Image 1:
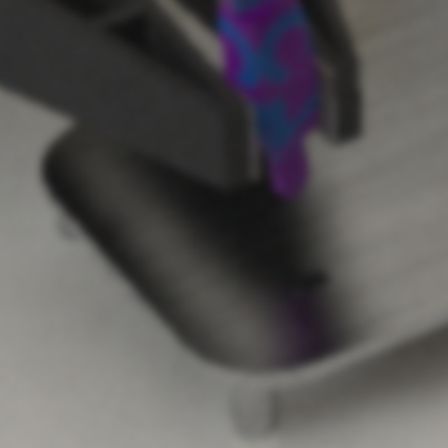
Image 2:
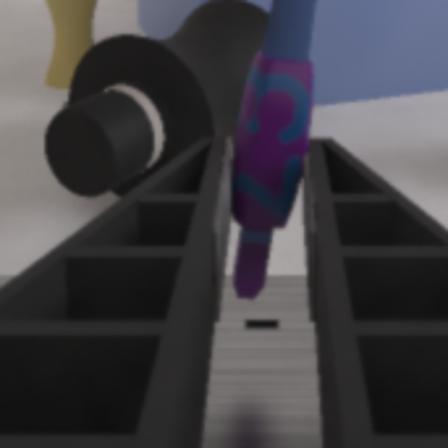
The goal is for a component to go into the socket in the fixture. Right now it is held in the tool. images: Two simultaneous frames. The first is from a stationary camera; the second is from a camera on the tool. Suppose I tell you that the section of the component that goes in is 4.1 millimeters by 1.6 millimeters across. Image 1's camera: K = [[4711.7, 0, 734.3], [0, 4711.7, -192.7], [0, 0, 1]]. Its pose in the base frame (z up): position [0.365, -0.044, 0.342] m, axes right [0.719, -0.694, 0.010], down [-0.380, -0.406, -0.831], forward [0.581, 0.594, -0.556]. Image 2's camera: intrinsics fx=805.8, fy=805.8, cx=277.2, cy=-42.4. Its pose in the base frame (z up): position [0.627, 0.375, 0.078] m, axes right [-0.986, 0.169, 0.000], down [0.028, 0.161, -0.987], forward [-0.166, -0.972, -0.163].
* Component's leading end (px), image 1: (294, 193)
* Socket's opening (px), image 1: (309, 282)
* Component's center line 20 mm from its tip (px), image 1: (270, 69)
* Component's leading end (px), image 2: (245, 297)
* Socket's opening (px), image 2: (261, 324)
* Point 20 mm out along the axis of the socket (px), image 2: (261, 186)
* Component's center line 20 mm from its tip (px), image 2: (270, 144)
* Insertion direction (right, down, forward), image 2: [0.00, 0.99, 0.16]
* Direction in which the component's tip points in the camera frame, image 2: [-0.16, 0.99, 0.06]
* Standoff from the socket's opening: 0.0077 m
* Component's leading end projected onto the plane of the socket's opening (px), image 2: (245, 352)
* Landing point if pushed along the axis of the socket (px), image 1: (297, 247)
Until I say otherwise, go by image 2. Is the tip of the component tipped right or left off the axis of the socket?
Left
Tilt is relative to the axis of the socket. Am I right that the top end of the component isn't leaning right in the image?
No
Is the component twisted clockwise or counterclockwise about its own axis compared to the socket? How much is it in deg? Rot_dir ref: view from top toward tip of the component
Hard to tell from this view: probably between 14° clockwise and 20° counterclockwise. A closer look or another angle would help.
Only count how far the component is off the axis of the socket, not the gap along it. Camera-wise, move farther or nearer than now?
Farther
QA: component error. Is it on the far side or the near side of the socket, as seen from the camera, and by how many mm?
Near side, 5.9 mm
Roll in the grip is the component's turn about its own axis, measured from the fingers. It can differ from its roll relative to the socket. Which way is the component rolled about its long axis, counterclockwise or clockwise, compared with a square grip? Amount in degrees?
Unclear from this view: somewhere between 7° clockwise and 27° counterclockwise. A closer look or another angle would help.
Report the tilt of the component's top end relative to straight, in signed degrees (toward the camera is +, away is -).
-6°
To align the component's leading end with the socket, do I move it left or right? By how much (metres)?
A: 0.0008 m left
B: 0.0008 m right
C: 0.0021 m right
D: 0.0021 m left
C
